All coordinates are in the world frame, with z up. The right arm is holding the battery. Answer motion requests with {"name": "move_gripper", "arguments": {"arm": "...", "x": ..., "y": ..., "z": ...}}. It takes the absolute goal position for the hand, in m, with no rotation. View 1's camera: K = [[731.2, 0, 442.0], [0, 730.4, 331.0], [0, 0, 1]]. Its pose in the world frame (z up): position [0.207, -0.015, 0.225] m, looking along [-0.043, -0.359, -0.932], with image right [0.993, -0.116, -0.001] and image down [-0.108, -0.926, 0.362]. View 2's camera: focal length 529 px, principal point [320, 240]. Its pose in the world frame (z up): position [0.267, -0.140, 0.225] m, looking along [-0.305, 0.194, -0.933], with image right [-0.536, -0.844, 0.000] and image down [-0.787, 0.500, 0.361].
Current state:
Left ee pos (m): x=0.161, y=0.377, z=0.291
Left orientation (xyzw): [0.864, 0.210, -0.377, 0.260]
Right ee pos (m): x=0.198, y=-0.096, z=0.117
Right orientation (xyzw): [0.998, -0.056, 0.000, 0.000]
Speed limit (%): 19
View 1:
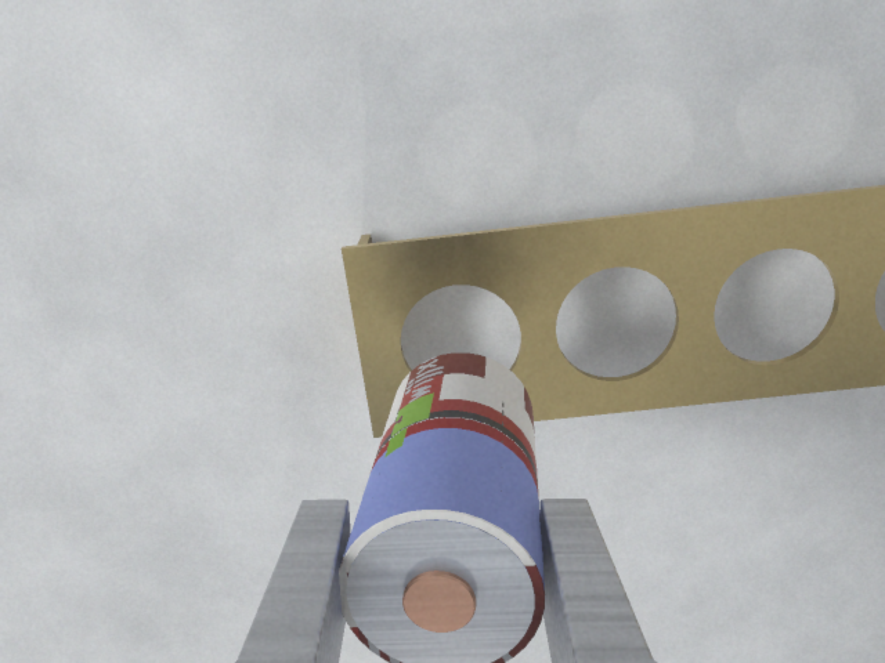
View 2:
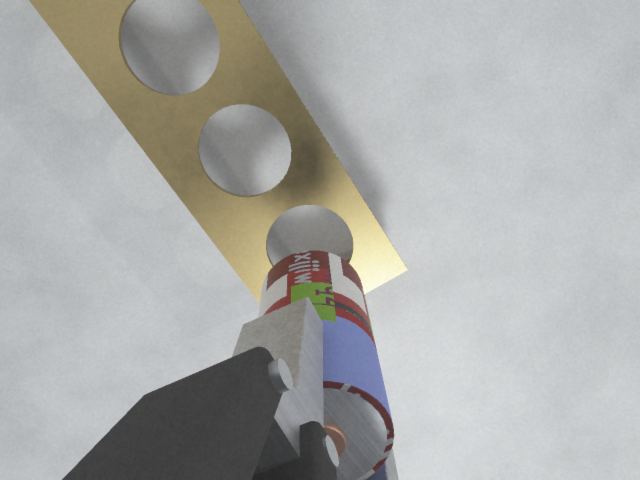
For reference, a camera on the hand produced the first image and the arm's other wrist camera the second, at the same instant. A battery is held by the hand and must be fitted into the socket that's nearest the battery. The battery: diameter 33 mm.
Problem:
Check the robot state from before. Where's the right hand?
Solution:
x=0.198, y=-0.096, z=0.117

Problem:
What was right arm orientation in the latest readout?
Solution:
[0.998, -0.056, 0.000, 0.000]

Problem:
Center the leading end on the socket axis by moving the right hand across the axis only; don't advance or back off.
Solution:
{"name": "move_gripper", "arguments": {"arm": "right", "x": 0.199, "y": -0.095, "z": 0.117}}
